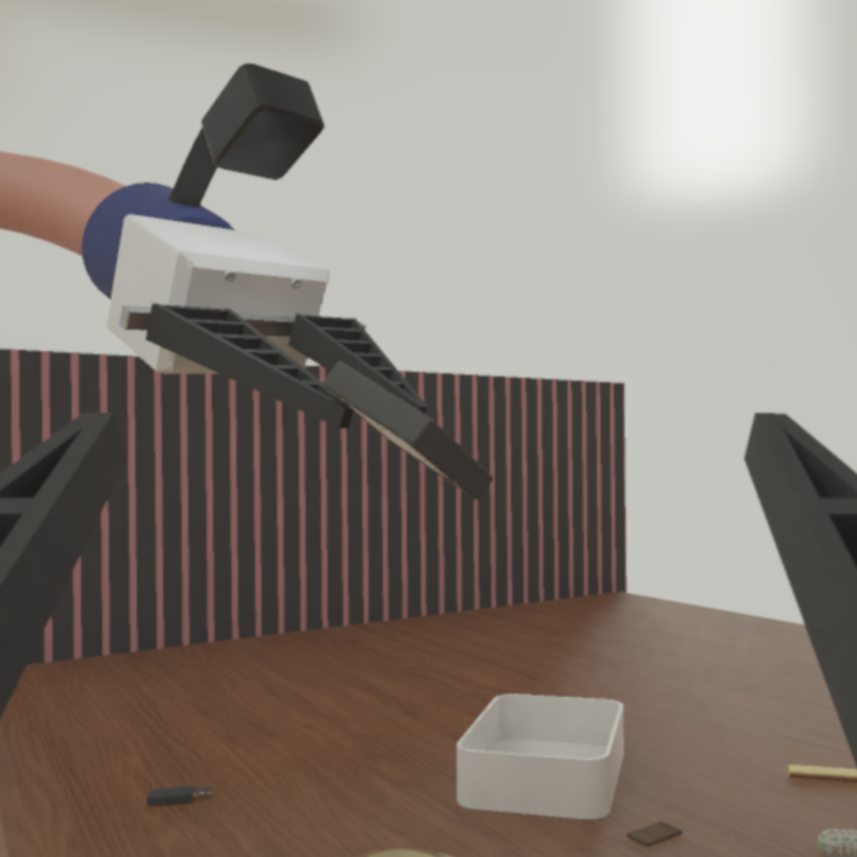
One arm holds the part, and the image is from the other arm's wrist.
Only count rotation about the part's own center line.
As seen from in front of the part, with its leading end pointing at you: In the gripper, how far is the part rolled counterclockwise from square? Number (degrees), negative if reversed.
-31
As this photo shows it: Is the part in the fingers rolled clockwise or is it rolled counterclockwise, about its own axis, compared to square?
Clockwise
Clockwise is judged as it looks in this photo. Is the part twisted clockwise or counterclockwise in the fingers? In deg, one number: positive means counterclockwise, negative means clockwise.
-31
